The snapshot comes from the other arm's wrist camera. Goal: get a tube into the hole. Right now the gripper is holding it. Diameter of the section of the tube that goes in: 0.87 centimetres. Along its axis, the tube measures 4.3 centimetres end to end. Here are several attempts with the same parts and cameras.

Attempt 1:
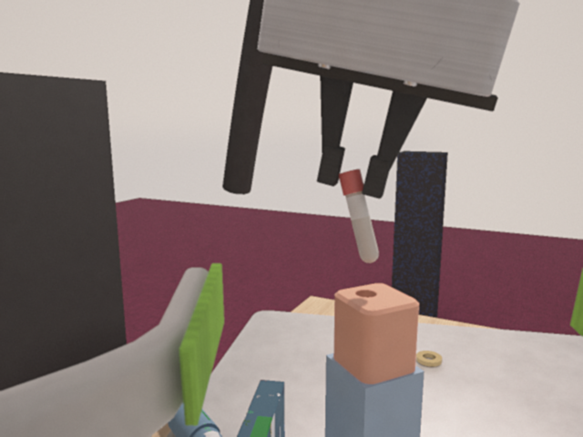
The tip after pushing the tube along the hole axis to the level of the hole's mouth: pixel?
(370, 292)

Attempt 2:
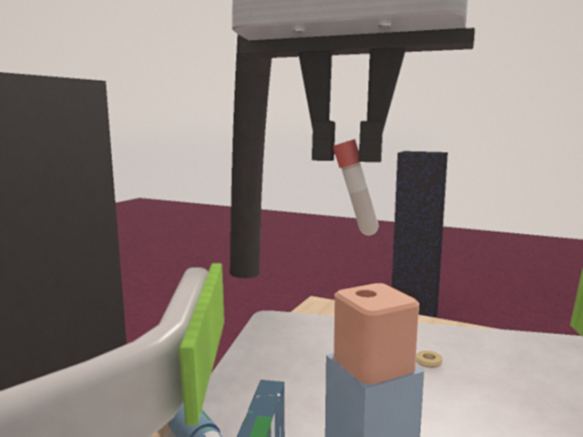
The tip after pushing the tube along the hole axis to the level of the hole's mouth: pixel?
(369, 294)

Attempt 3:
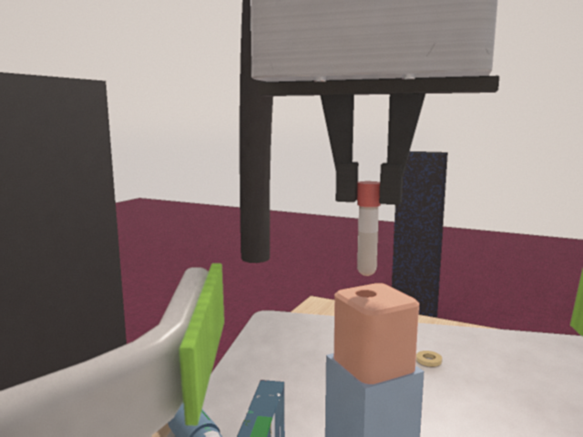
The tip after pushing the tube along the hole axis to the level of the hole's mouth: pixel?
(366, 293)

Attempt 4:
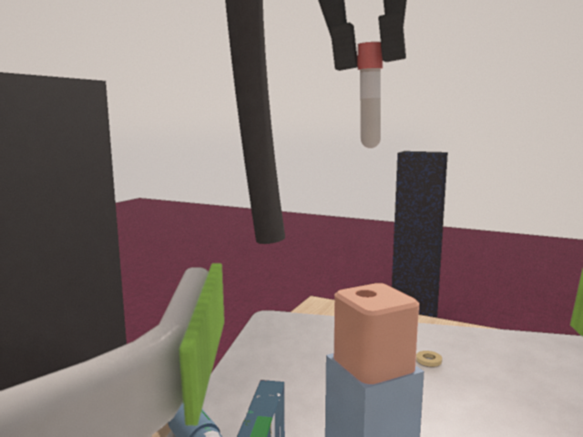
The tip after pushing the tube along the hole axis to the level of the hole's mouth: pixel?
(366, 294)

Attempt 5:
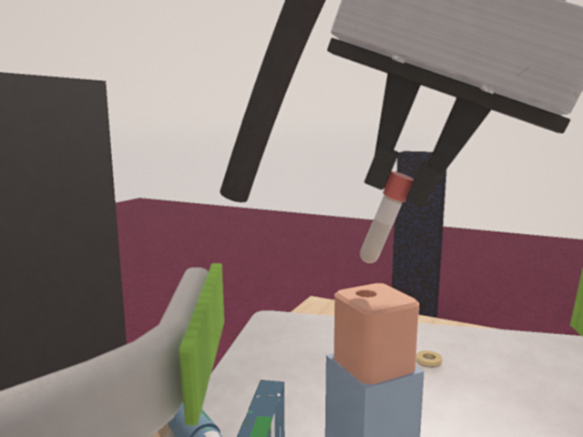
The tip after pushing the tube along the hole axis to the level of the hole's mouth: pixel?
(365, 291)
